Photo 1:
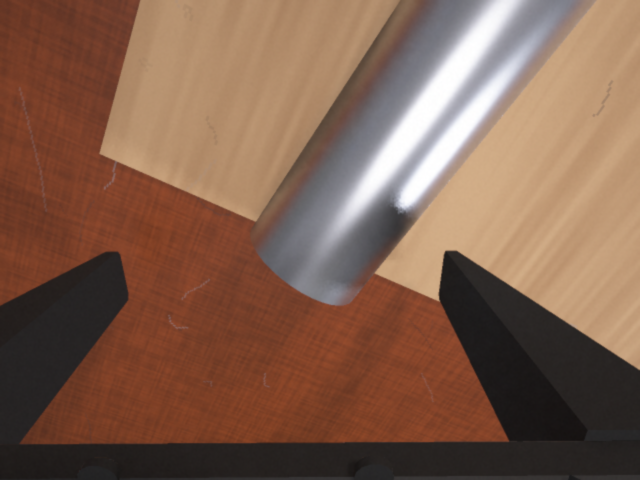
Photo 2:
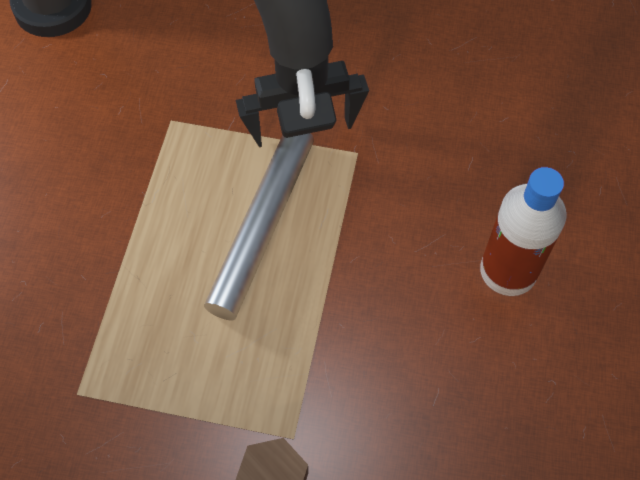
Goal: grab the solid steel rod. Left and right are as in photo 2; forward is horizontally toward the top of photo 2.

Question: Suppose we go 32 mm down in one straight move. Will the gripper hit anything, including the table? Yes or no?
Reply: Yes
